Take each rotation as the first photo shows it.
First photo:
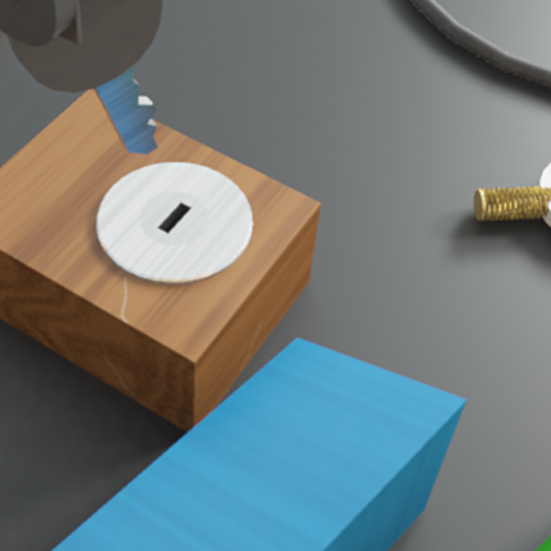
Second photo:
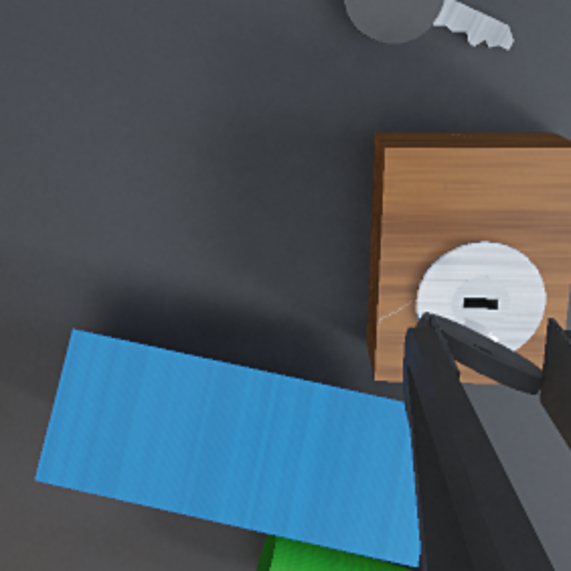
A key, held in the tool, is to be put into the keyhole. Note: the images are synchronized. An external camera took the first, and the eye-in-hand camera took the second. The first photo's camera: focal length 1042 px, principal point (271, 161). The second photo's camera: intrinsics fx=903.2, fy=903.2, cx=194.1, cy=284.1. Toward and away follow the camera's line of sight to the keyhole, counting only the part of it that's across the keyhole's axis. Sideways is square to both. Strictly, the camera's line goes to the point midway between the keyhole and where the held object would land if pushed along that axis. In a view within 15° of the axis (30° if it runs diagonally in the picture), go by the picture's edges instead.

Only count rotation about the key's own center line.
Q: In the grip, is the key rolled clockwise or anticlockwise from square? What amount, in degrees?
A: clockwise, 25 degrees
